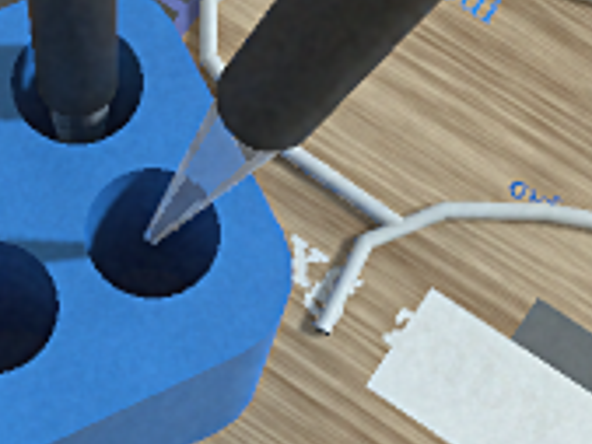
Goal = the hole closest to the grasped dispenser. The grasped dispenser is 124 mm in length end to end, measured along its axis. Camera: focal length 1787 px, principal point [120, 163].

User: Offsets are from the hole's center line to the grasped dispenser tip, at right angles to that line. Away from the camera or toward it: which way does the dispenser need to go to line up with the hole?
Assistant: away

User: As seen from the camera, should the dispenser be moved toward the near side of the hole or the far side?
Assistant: far

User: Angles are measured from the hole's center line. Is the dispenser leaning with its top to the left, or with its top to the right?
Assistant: Top to the right

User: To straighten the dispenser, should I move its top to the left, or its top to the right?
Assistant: Top to the left

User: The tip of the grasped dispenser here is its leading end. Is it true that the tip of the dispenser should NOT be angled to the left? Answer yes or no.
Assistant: yes
